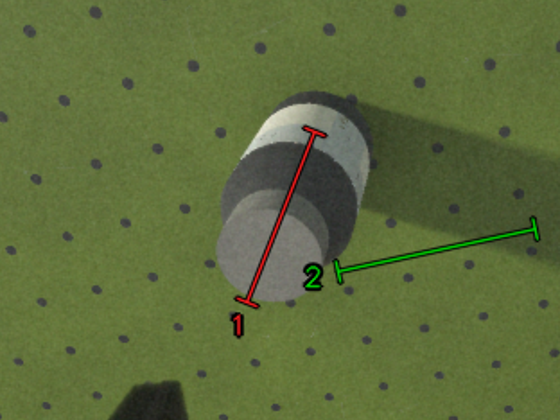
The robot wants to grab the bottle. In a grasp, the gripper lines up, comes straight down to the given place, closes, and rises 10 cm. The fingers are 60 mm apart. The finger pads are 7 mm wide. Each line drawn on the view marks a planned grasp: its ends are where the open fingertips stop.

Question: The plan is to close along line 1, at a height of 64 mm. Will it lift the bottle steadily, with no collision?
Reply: Yes
